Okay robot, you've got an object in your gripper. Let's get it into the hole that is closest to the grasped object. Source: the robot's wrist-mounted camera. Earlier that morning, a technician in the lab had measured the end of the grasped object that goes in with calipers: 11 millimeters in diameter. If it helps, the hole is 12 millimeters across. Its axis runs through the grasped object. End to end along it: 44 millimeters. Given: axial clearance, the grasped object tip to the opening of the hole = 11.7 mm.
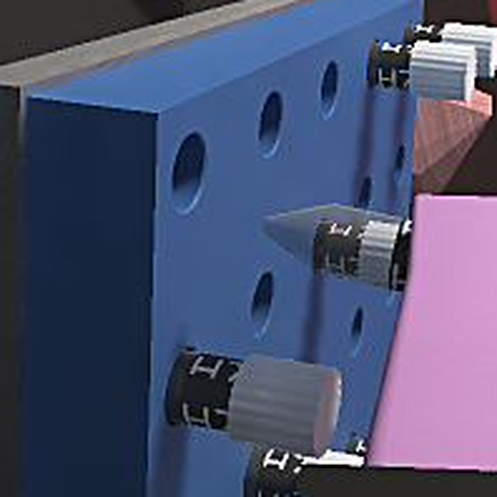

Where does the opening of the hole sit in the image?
(189,172)

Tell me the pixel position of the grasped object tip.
(266,225)

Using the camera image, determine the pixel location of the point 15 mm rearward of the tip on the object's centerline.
(357,245)

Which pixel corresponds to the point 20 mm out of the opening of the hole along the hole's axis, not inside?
(310,189)

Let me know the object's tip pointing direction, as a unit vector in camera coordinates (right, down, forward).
[-0.97, -0.18, 0.18]

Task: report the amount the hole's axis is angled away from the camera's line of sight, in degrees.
67°

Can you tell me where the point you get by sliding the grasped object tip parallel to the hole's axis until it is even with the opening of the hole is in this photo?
(197,215)

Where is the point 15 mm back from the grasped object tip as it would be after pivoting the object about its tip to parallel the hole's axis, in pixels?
(357,238)

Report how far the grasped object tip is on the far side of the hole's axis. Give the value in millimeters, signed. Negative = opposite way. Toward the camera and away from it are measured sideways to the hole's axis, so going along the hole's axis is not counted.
6.0

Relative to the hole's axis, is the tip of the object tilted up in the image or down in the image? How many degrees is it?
Up, 4°

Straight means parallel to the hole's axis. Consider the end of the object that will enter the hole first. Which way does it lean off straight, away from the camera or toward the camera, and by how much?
Toward the camera, 4°

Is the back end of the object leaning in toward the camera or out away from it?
away

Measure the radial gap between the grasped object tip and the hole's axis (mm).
8.8 mm
